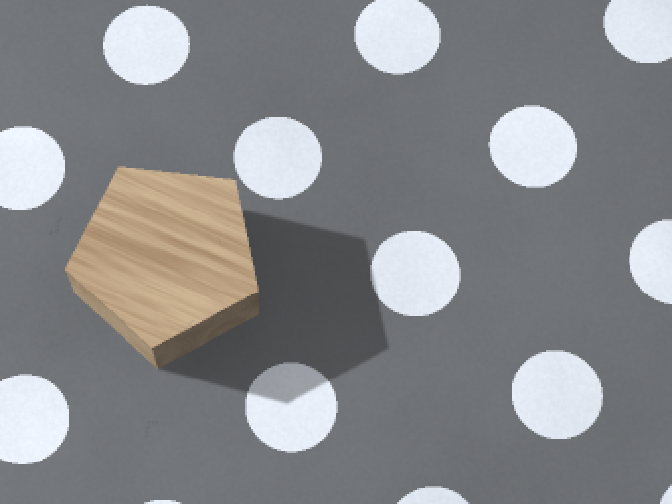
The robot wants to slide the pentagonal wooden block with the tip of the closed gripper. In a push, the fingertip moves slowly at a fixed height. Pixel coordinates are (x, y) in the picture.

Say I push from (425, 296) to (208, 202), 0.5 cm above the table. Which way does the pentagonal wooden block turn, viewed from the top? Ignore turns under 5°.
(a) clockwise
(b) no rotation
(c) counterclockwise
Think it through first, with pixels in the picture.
In the picture, it goes mostly left.
The center of mass is at (168, 263). Projected to the push's height, it's at (169, 267).
The push's line passes above the center of mass.
Pushing left, above the center of mass, turns it counterclockwise.
Answer: c
